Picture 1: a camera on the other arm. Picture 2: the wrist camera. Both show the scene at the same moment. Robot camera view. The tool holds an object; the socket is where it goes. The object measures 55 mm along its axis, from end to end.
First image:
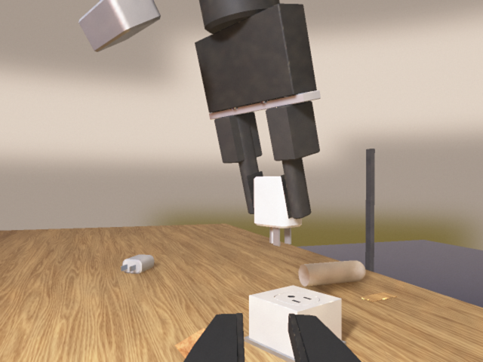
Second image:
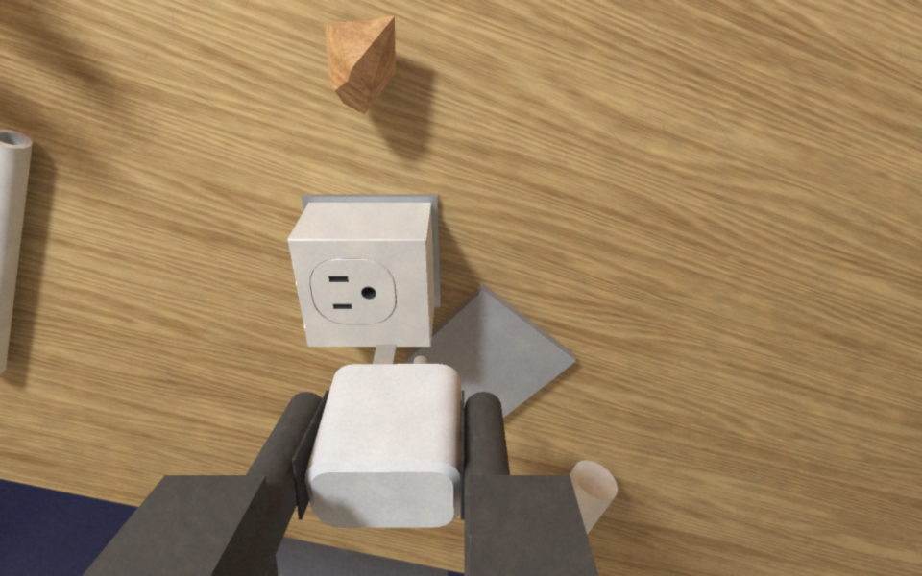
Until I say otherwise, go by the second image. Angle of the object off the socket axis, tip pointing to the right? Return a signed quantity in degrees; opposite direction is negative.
-0.1
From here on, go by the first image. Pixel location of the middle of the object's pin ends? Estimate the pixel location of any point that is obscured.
[277, 244]
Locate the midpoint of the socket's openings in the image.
[296, 298]
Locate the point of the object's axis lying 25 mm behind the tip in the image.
[277, 213]
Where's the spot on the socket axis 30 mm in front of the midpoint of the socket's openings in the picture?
[297, 259]
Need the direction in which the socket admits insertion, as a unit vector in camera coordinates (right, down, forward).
[-0.01, 1.00, 0.00]
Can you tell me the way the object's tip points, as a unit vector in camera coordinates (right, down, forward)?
[0.01, 1.00, 0.01]
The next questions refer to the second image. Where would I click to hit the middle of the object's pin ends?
[403, 360]
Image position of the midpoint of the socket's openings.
[353, 292]
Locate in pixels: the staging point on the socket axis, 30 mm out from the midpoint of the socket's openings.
[339, 340]
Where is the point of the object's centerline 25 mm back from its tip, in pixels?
[395, 413]
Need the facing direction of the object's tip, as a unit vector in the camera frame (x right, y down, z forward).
[-0.01, -0.52, 0.85]
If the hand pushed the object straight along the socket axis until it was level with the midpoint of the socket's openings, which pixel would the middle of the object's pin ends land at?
[412, 296]
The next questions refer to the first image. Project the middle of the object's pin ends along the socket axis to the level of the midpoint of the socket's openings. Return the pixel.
[277, 291]
